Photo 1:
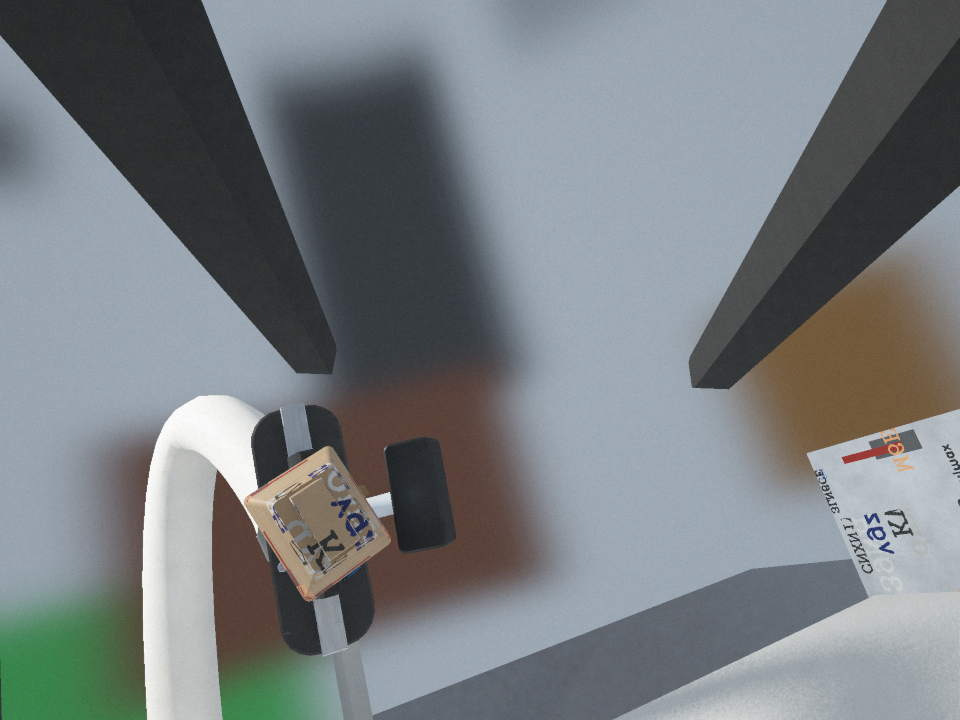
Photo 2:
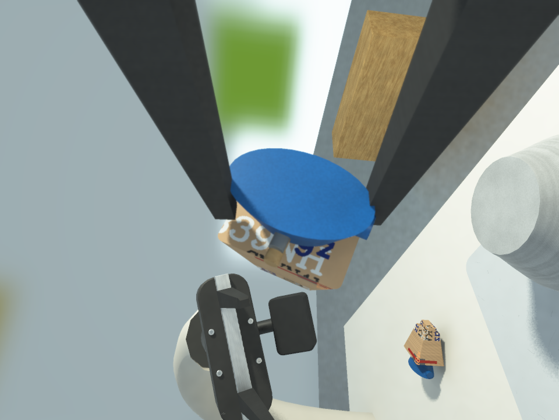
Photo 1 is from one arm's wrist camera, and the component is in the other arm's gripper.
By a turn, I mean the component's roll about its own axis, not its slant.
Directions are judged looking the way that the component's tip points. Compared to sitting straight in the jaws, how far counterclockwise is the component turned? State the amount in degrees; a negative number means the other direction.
-21.6
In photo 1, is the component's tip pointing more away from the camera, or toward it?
Toward
